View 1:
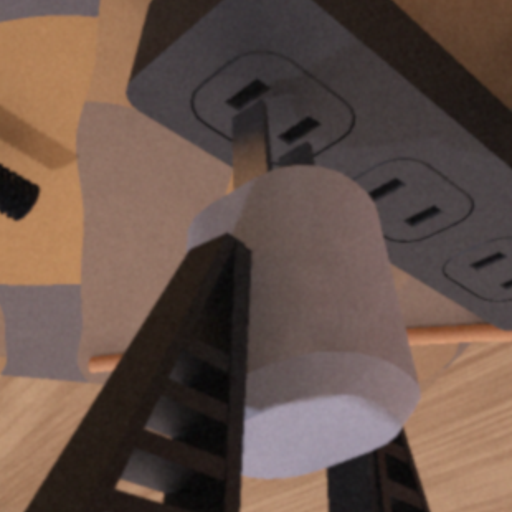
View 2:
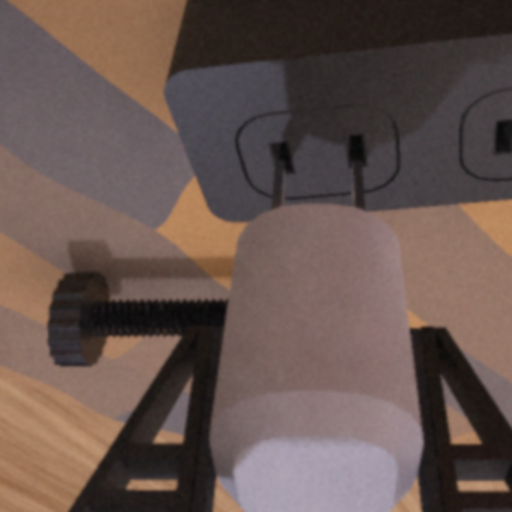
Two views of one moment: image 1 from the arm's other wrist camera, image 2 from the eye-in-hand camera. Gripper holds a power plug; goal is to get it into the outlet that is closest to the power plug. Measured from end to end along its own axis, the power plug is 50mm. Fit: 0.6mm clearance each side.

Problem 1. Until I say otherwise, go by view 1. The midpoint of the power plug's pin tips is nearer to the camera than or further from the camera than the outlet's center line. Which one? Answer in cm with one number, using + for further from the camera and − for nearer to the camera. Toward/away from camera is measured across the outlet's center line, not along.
0.00

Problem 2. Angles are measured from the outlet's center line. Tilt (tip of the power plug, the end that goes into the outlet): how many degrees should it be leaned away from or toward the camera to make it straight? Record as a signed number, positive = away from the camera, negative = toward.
-4.5°

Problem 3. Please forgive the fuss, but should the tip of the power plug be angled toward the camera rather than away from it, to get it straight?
Yes

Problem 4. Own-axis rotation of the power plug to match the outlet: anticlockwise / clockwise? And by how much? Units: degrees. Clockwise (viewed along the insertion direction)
anticlockwise, 7.7 degrees

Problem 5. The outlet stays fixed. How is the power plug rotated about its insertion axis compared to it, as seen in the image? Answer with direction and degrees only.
clockwise 7.7 degrees
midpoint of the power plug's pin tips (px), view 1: (272, 130)
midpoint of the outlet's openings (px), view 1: (273, 113)
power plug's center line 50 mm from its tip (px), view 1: (301, 440)
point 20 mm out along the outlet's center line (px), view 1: (272, 207)
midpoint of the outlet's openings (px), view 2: (318, 155)
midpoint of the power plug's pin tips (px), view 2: (318, 173)
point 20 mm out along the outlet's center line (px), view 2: (319, 252)
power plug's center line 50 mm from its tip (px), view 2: (315, 487)
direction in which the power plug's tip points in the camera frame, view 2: [0.02, -0.61, 0.80]
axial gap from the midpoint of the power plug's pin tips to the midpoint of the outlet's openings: 0.40 cm
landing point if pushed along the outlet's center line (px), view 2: (318, 156)
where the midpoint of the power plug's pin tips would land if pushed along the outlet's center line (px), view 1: (273, 113)
